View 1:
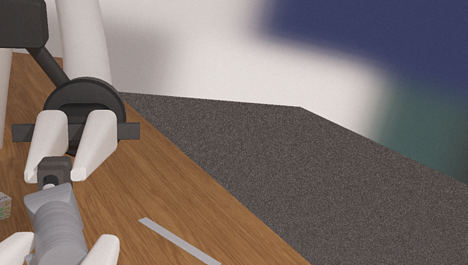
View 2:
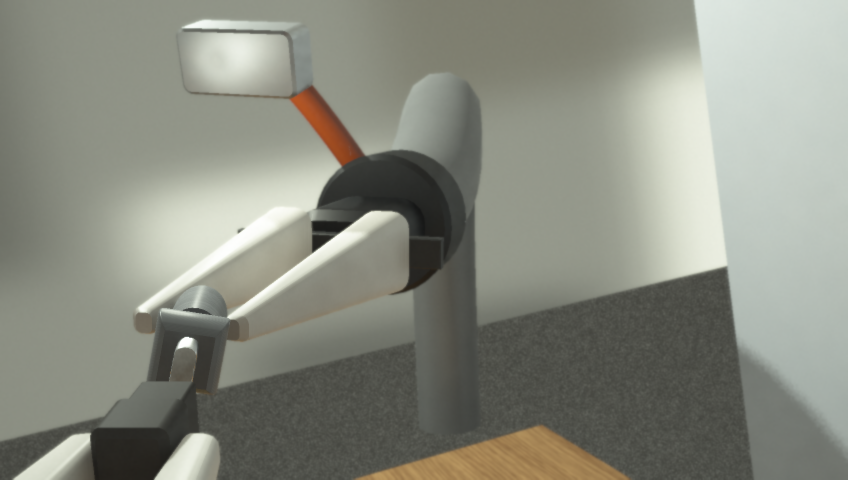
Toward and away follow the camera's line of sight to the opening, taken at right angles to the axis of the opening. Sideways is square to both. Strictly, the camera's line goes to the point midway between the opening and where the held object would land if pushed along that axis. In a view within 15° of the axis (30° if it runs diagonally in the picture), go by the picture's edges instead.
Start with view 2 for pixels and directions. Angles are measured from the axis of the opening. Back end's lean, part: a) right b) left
b
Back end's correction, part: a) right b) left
a
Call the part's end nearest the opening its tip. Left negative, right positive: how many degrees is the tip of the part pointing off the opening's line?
5.3°
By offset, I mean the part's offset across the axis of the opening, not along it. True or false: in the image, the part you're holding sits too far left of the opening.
True
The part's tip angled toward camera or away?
toward
